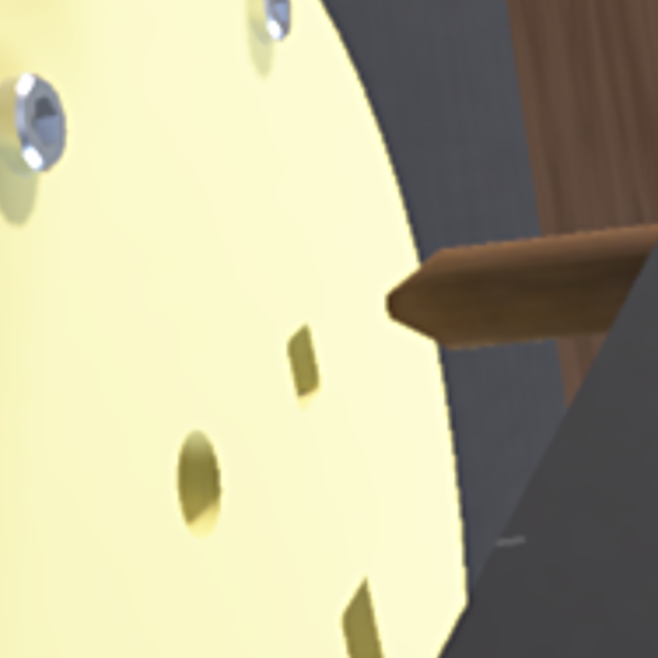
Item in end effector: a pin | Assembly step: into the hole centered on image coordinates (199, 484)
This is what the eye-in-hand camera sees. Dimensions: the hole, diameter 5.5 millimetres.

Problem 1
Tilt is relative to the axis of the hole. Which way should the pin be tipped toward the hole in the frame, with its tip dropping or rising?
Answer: dropping

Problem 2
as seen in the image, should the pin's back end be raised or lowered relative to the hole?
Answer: it should be raised.

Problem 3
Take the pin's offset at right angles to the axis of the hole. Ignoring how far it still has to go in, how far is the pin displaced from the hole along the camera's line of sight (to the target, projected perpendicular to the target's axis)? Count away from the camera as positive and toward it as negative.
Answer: -5.4 mm

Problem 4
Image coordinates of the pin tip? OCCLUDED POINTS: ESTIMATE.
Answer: [389, 305]

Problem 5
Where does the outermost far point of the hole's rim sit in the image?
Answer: [220, 479]

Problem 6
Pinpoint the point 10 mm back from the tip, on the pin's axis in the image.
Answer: [591, 283]

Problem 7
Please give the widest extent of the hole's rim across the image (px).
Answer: 110

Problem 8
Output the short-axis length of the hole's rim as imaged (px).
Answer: 44

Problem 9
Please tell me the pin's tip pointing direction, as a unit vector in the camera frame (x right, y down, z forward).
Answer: [-0.97, 0.14, 0.18]

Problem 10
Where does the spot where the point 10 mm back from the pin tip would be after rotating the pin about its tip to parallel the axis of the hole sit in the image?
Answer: [591, 276]

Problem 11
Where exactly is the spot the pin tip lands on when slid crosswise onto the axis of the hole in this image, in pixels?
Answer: [439, 452]

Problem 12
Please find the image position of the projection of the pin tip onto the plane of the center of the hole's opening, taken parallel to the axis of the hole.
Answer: [141, 342]

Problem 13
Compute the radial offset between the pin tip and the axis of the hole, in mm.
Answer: 9.1
